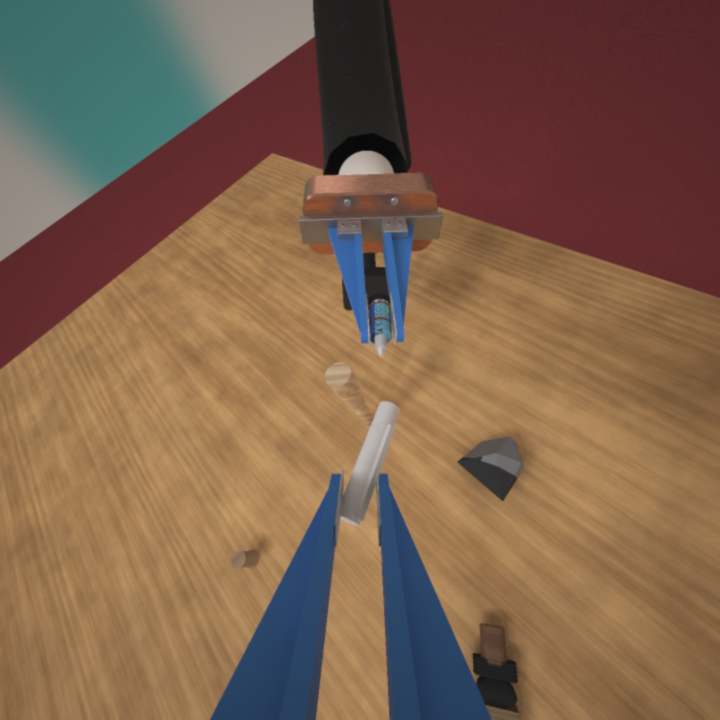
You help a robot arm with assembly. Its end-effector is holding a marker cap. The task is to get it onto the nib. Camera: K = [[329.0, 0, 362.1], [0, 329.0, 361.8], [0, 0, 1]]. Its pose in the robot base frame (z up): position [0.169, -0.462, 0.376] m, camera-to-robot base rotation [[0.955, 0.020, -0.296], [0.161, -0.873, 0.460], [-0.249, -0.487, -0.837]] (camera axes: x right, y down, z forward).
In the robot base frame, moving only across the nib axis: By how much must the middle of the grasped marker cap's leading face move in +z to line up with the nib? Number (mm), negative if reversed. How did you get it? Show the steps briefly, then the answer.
Move right ≈ -3.5 mm, along [0.97, 0.16, -0.17]
Move away from the camera ≈ -2.6 mm, along [-0.15, -0.13, -0.98]
z: -3.5 × -0.17 + -2.6 × -0.98 = 3.1 mm
=> 3.1

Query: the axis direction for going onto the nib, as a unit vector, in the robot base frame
[-0.18, 0.98, -0.10]

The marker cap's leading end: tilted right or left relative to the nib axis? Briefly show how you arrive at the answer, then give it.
Leading end at [389, 406]
50 mm back along its center line: [352, 505]
If it were straight, that would be at [394, 513]
The difference has a component of 41.7 px left
At about 2.38 px/mm, that's 41.7 / 2.38 = 17.5 mm
Its tail end leans asin(17.5 / 50) = 20° that way, so its leading end points right
=> Right

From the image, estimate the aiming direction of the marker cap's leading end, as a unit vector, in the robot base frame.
[0.17, 0.97, -0.16]

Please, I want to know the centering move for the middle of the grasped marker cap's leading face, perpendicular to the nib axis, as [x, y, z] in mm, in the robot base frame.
[-3.0, -0.2, 3.1]

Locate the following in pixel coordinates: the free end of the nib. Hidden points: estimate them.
[381, 355]

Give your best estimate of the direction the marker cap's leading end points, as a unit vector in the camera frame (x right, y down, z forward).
[0.36, -0.77, 0.53]

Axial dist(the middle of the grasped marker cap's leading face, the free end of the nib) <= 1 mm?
No

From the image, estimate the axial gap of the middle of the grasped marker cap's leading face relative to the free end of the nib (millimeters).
30.5

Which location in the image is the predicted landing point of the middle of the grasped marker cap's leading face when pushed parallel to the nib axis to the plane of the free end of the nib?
[387, 358]
